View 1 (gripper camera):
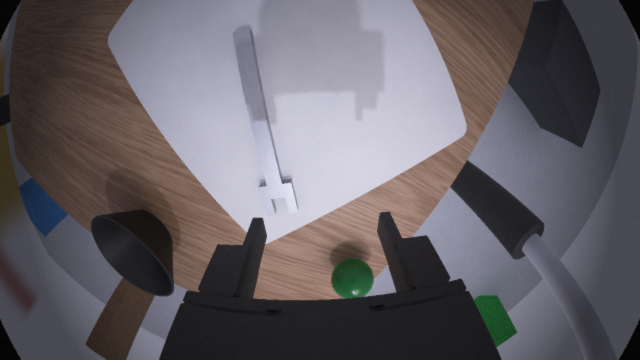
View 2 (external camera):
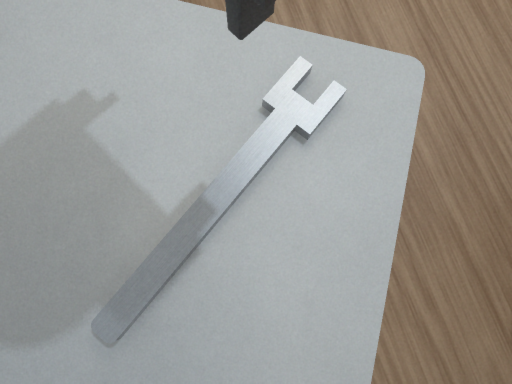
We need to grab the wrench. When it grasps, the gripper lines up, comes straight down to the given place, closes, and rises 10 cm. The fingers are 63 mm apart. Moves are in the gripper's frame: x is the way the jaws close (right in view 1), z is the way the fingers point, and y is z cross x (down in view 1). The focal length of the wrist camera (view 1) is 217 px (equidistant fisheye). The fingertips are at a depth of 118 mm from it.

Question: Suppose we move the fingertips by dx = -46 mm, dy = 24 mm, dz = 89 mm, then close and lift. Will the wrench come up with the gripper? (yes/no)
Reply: yes

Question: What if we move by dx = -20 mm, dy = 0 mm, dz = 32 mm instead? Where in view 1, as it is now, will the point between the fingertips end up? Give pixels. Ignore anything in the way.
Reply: (290, 195)

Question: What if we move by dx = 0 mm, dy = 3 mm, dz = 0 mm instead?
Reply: (321, 228)

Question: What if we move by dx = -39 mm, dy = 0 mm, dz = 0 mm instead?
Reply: (252, 226)

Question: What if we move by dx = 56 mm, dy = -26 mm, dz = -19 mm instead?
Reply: (442, 196)
